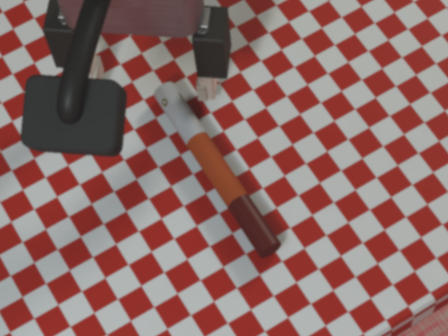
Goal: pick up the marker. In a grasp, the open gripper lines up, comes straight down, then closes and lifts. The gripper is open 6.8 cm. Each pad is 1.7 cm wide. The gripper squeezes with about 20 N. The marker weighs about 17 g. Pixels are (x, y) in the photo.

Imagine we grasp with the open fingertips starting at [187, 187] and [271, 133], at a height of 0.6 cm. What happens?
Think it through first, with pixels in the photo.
Way in: clear.
The fingers overlap it by 1.1 cm from their tips.
Width at the pads: 1.6 cm
Once gripped, the pads press on it head-on.
Weight: about 17 g
Center of mass: [215, 167], 0.0 cm horizontally from the middle of where it's gripped
The pads can hold that.
Answer: It's held firmly, and lifts cleanly.
